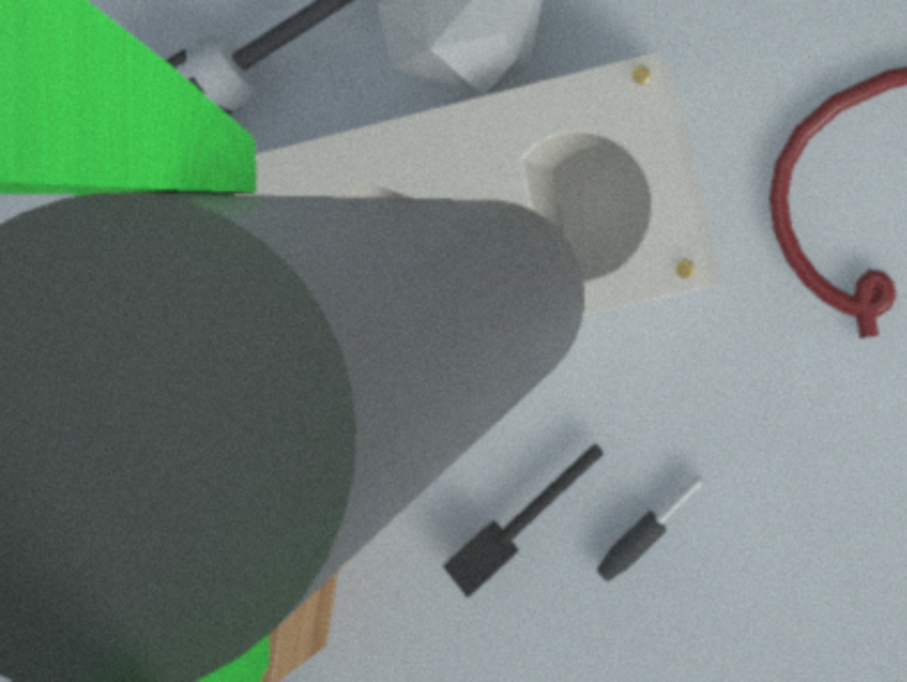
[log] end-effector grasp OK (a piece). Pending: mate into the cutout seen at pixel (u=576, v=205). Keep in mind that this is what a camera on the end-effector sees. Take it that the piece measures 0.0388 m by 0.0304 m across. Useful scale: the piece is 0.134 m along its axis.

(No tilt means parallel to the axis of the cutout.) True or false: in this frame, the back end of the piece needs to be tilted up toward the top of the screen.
True
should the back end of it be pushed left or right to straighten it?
left
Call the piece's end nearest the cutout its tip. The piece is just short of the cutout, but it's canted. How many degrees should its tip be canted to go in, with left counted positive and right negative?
-5°
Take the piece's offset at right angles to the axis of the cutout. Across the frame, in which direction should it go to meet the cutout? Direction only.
left
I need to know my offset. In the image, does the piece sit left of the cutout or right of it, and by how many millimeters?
Right of it, 3.4 mm
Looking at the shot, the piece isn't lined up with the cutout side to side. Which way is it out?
Right
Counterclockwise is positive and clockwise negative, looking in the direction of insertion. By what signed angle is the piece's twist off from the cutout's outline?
-10°
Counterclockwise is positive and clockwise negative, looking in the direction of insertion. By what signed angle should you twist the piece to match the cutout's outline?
+10°
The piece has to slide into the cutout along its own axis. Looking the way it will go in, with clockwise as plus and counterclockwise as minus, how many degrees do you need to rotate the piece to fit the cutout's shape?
-10°
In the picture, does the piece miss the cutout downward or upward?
It misses downward in the picture.
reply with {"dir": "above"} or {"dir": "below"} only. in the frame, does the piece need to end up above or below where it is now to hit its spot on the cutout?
{"dir": "above"}
